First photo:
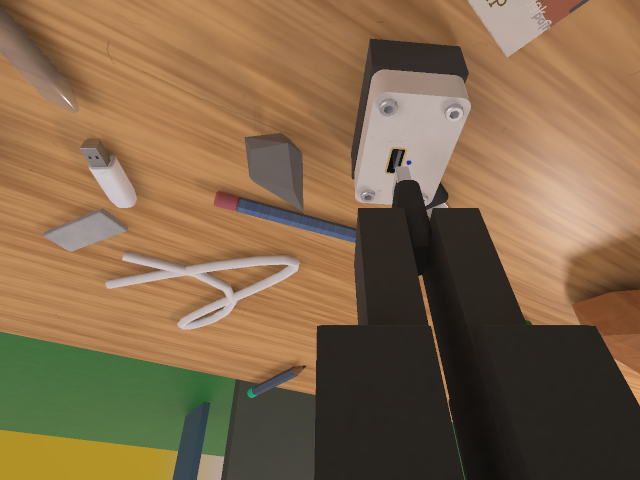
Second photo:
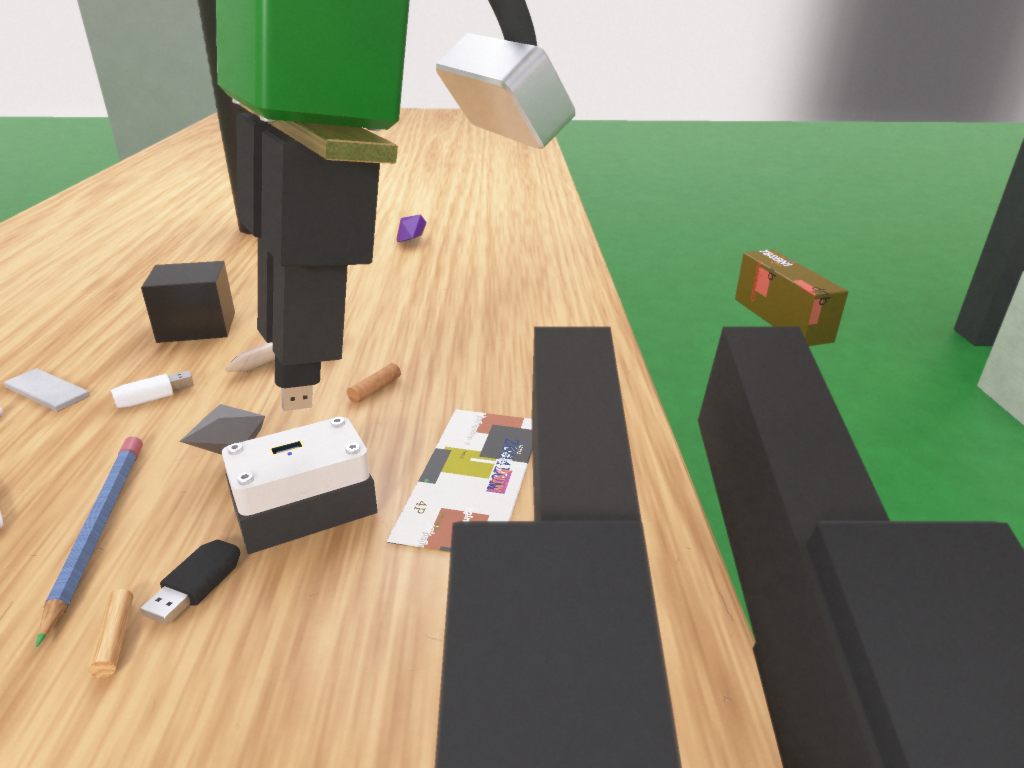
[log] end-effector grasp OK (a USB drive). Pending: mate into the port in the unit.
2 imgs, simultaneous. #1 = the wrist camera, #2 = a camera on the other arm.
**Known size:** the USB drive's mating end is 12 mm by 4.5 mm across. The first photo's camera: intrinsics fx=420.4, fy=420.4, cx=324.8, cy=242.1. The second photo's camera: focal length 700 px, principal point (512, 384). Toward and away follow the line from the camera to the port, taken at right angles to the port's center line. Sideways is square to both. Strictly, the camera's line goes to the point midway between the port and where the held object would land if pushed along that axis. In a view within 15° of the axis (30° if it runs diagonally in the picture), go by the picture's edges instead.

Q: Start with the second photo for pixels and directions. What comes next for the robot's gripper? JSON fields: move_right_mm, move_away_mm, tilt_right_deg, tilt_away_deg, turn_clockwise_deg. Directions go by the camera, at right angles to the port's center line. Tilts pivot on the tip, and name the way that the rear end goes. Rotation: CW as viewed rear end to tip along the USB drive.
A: {"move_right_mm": -6.9, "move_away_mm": -2.4, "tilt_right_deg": -10, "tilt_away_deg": -1, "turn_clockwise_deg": 4}

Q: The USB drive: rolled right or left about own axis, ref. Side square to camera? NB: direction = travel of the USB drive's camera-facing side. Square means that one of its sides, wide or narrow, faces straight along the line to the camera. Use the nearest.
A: Right
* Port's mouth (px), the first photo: (395, 161)
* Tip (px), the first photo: (399, 180)
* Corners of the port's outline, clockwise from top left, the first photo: (392, 148), (405, 149), (398, 173), (386, 172)
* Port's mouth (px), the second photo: (286, 447)
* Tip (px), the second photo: (296, 407)
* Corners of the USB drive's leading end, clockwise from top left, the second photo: (281, 406), (308, 403), (312, 408), (284, 411)
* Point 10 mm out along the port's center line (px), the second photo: (283, 428)
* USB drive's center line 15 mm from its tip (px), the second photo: (297, 376)
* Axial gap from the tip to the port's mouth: 17.7 mm
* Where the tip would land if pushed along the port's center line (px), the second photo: (302, 441)
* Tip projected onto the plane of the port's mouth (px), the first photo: (395, 146)

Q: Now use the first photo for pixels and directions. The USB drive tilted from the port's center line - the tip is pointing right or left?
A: Left

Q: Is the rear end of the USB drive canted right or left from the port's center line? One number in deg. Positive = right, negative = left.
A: 3
